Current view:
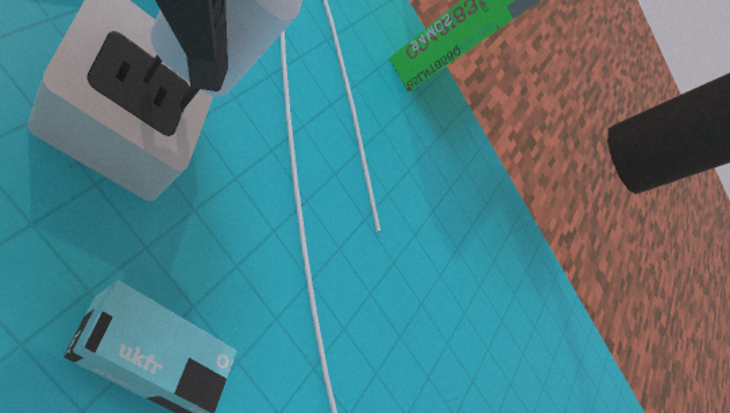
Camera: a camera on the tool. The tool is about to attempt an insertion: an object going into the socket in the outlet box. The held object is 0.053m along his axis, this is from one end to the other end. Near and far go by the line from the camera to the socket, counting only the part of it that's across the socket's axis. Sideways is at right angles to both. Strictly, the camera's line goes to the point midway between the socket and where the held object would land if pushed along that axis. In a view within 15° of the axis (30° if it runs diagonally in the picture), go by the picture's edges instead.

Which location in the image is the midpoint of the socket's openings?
[142, 84]
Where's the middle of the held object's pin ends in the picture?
[166, 88]
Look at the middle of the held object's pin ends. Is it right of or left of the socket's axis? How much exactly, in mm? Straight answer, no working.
right, 6.4 mm
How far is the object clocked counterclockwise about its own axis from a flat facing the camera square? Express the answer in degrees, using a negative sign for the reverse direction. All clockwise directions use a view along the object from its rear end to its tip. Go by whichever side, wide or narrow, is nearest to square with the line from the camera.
9
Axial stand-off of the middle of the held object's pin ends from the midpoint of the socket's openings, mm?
3.9 mm
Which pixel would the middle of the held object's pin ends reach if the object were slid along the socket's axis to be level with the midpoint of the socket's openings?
[161, 96]
